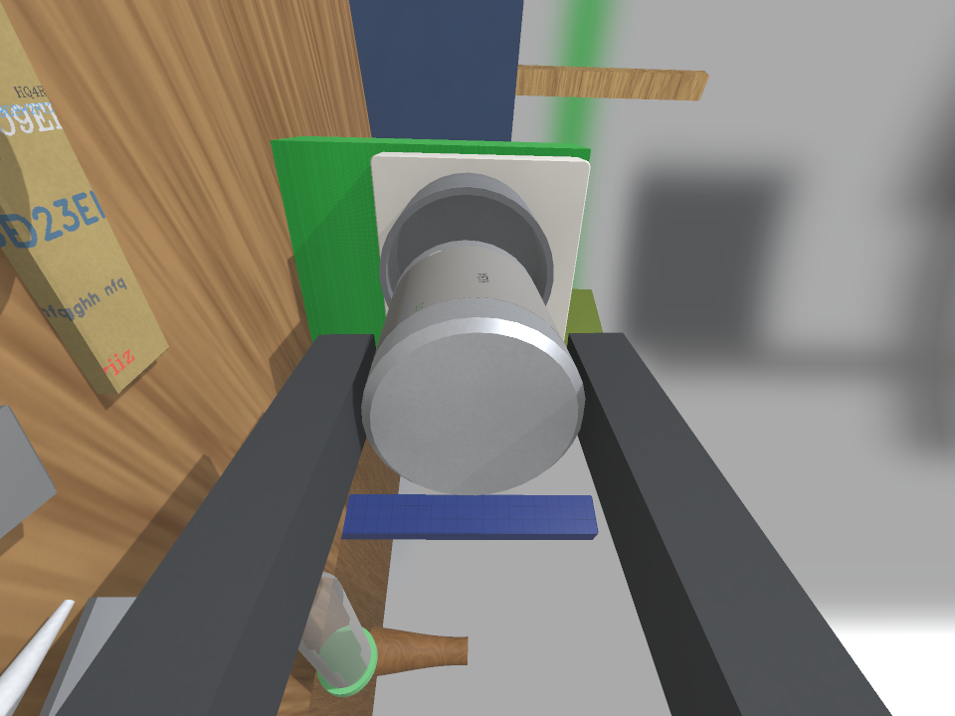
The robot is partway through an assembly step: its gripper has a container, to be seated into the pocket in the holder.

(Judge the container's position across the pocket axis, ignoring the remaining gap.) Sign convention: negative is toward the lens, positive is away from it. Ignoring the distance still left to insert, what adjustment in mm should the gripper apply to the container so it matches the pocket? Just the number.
-6.1
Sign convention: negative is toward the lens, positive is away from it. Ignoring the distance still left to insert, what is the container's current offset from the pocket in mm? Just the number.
6.1
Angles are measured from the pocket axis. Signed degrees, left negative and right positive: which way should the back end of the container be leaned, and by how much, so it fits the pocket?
-3°
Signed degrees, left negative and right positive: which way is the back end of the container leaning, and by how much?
+3°
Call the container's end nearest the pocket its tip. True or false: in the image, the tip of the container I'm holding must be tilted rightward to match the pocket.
True
